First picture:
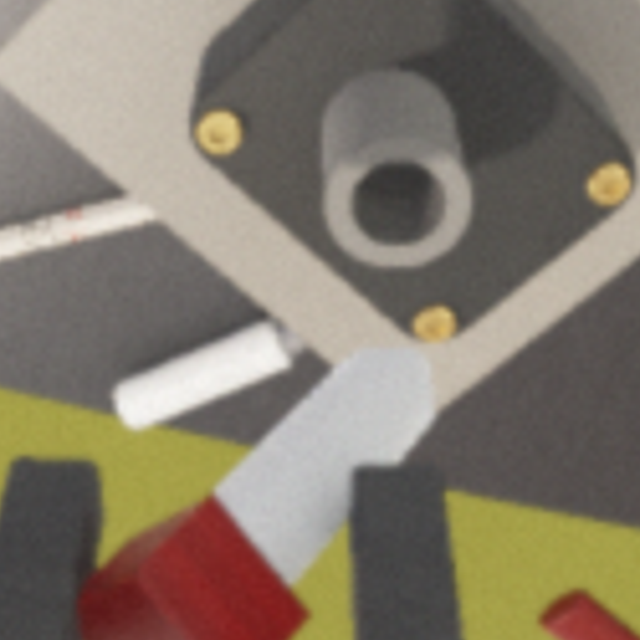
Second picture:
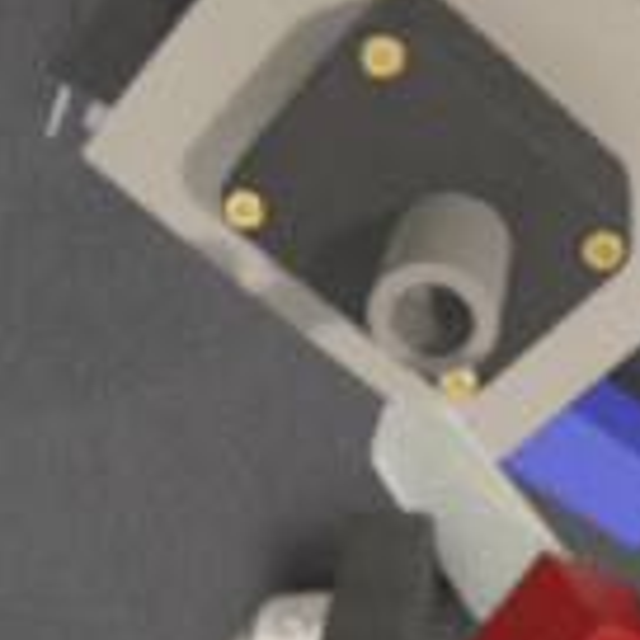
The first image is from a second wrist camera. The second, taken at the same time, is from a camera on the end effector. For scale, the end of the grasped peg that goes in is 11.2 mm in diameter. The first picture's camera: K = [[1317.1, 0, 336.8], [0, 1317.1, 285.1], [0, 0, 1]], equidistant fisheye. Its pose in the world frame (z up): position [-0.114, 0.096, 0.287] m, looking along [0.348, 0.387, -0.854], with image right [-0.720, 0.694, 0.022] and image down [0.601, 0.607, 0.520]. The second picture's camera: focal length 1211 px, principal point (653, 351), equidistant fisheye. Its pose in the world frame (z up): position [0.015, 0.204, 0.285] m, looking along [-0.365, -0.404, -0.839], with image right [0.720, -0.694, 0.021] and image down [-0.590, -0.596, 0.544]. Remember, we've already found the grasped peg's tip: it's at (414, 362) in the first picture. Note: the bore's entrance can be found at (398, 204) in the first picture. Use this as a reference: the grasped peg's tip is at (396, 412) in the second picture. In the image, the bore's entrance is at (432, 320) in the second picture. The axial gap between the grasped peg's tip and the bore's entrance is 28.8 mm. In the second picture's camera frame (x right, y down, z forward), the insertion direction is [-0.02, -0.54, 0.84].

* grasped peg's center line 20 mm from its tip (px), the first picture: (325, 459)
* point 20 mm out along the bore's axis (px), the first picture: (409, 285)
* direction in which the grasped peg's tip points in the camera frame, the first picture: [0.49, -0.44, 0.75]
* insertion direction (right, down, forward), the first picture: [-0.02, -0.52, 0.85]
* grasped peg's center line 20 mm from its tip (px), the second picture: (464, 507)
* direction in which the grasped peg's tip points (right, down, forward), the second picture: [-0.52, -0.48, 0.71]
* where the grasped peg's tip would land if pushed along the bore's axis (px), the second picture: (428, 292)
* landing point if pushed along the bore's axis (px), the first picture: (398, 236)
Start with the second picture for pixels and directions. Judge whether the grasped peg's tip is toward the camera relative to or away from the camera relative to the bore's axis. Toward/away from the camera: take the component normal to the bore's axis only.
toward
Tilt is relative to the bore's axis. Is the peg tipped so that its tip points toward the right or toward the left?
Its tip points toward the left.
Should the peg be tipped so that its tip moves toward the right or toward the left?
Its tip should move toward the right.
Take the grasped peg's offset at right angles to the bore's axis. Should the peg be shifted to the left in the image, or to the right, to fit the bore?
It should be shifted to the right.
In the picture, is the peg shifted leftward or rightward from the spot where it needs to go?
It's shifted leftward.
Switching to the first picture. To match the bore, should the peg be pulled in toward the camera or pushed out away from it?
Pulled in
